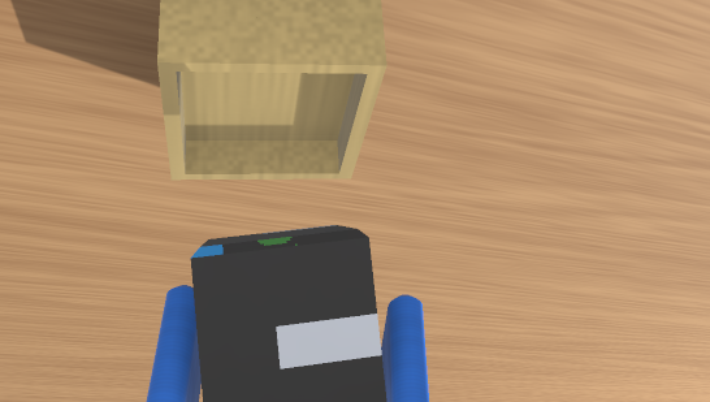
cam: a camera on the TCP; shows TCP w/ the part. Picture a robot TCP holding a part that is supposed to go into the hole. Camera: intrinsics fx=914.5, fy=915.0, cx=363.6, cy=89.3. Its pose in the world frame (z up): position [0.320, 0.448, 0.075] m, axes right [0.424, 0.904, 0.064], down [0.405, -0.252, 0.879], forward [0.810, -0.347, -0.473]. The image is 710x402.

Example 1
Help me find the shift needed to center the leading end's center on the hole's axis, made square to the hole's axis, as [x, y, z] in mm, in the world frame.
[3.3, -2.8, 0.0]
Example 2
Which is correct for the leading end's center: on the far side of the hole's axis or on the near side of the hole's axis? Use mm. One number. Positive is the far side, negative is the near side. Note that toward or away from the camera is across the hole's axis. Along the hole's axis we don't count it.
-4
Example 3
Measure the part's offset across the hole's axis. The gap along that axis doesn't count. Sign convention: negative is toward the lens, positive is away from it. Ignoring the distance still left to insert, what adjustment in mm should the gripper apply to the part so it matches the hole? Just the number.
4
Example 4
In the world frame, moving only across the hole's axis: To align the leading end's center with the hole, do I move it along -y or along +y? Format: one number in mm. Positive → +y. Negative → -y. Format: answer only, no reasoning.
-3
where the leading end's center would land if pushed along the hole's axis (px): (273, 113)
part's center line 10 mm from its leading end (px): (284, 320)
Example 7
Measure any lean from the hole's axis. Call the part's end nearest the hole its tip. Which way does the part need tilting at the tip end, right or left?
Right
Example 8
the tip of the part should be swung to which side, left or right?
right
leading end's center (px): (275, 234)
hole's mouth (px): (267, 128)
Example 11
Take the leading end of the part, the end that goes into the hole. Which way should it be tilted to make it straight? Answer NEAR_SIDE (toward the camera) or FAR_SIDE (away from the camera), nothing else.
FAR_SIDE
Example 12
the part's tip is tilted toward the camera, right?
yes
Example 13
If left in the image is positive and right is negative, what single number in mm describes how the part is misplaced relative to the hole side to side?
-1 mm
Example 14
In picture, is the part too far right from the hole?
Yes
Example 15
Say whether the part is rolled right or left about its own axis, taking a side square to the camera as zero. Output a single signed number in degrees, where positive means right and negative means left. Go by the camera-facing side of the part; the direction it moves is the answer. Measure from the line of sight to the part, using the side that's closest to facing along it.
2
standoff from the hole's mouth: 16 mm
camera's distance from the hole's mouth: 12.0 cm
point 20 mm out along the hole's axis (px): (270, 279)
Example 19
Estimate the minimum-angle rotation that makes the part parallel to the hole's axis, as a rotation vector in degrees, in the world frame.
[-7, -21, 0]
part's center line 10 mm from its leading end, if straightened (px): (277, 319)
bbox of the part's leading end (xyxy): [199, 224, 357, 247]
